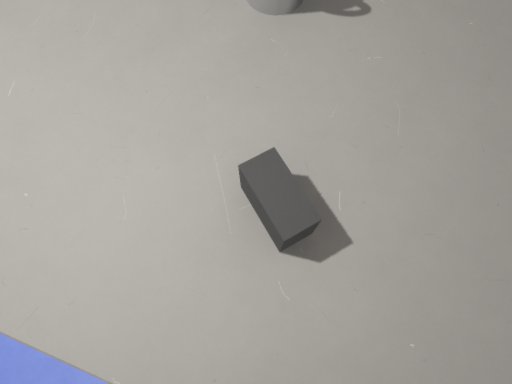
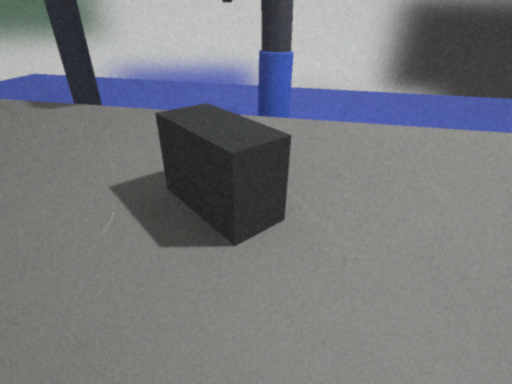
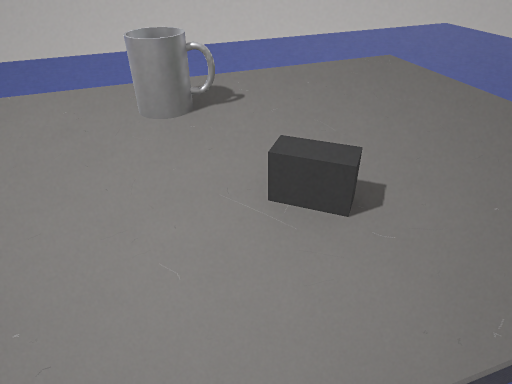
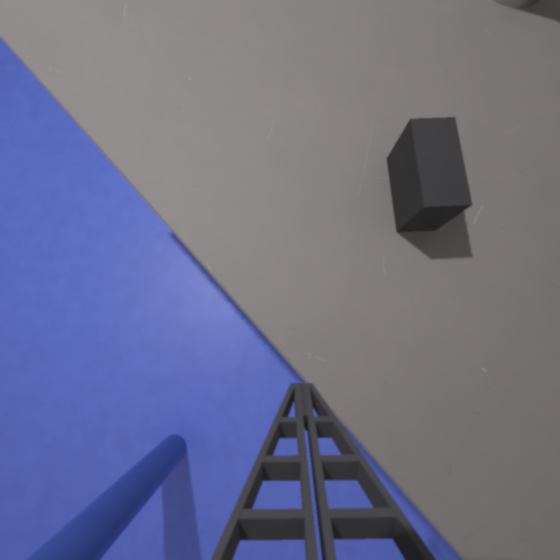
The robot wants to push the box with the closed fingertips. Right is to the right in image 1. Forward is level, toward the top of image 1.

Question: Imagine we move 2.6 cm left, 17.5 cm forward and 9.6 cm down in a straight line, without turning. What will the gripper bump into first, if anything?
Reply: Nothing
